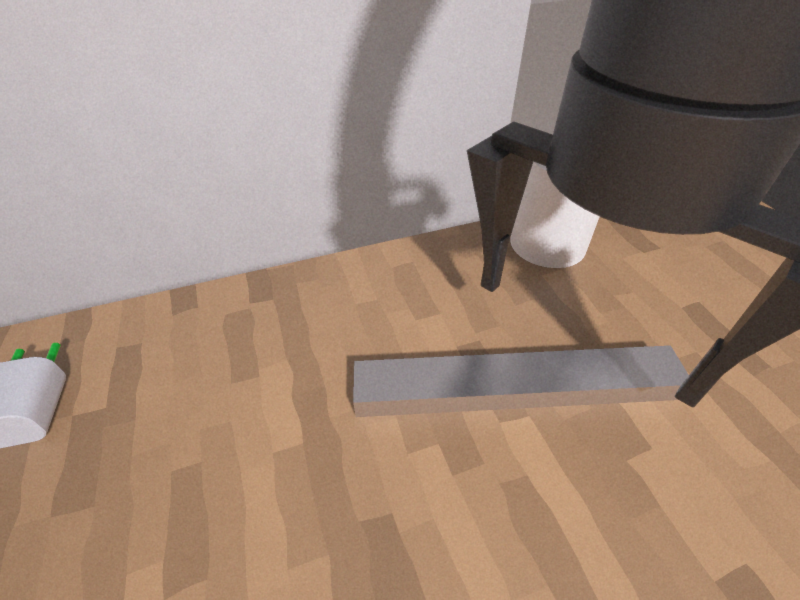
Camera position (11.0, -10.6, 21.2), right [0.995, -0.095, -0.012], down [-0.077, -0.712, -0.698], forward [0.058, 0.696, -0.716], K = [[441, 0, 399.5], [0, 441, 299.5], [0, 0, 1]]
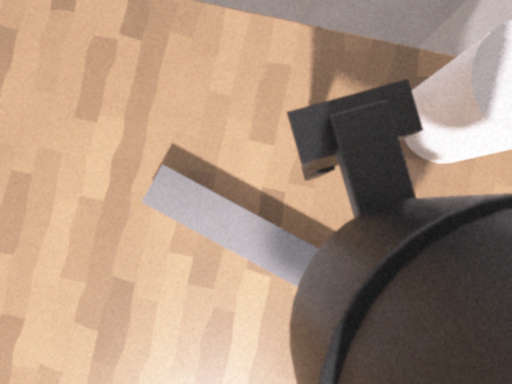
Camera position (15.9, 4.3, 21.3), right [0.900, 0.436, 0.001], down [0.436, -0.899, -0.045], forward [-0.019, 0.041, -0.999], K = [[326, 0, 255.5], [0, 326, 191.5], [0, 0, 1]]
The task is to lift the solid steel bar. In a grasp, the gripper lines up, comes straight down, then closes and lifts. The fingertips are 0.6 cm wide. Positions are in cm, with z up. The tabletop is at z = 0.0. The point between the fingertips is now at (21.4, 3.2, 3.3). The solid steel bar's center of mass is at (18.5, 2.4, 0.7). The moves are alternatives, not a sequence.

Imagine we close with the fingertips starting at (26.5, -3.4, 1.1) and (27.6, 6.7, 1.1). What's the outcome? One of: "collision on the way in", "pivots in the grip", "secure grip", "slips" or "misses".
pivots in the grip

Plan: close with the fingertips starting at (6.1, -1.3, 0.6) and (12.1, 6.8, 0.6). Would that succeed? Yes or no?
No

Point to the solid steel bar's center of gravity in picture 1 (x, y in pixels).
(517, 380)
